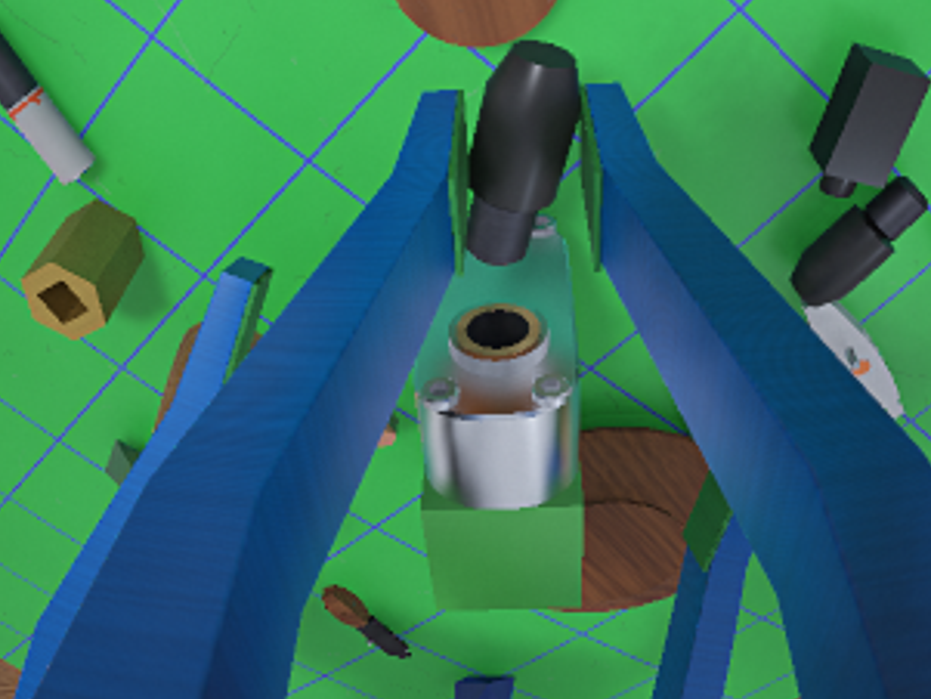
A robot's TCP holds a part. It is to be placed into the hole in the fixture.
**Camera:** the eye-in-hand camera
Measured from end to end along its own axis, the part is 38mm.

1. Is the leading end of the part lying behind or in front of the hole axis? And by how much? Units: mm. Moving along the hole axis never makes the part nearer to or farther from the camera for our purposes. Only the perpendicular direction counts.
1 mm in front

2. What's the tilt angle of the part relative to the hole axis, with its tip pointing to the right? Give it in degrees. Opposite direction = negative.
-15

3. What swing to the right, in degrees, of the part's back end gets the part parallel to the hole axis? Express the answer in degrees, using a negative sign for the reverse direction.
-15
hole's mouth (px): (497, 328)
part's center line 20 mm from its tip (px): (518, 153)
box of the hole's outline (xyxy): [466, 309, 529, 349]
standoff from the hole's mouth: 18 mm
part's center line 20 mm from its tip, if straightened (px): (486, 150)
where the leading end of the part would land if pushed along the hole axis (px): (497, 333)
